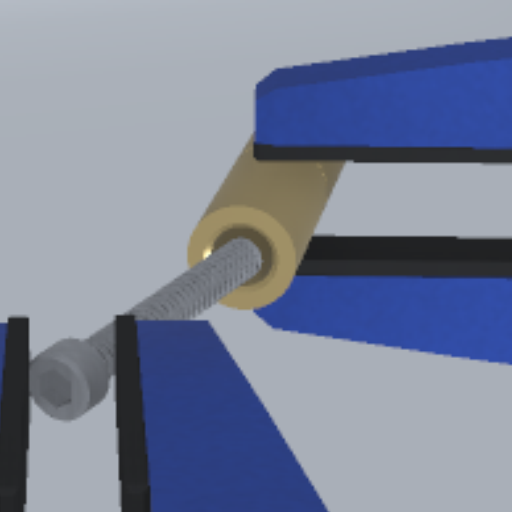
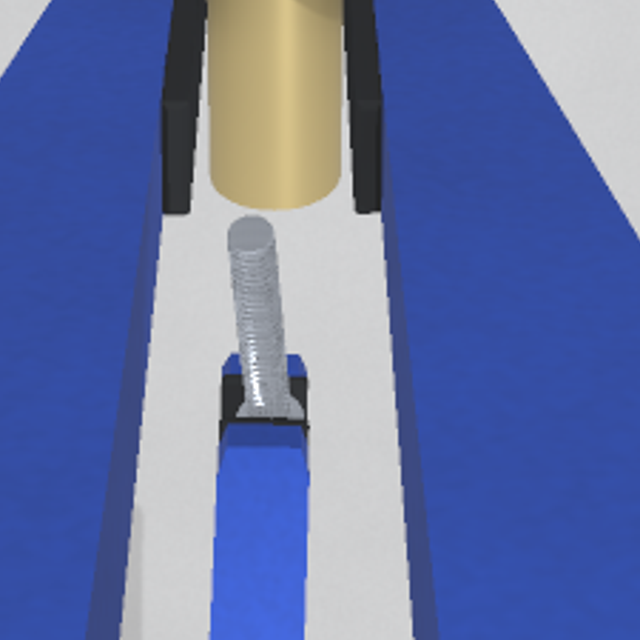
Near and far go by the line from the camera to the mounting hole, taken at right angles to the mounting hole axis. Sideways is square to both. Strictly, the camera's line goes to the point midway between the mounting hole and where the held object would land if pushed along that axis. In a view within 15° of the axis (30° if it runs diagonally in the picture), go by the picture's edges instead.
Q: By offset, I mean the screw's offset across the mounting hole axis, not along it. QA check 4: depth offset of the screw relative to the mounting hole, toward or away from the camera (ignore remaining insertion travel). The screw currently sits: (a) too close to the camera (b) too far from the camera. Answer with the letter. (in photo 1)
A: a
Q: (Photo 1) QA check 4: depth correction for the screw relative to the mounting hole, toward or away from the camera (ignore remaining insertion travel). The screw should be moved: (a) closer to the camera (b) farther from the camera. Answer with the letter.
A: b
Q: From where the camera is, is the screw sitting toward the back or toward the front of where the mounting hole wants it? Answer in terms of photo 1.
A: front
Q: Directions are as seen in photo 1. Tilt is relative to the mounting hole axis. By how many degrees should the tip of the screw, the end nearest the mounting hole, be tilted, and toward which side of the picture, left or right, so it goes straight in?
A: 16° to the left
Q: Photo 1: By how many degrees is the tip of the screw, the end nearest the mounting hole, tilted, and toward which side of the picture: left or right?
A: 16° to the right
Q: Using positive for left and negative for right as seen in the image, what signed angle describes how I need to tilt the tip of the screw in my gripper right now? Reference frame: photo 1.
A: 16°
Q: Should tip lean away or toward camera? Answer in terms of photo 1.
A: away
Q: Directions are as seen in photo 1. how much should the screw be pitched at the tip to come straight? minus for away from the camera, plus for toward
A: -11°
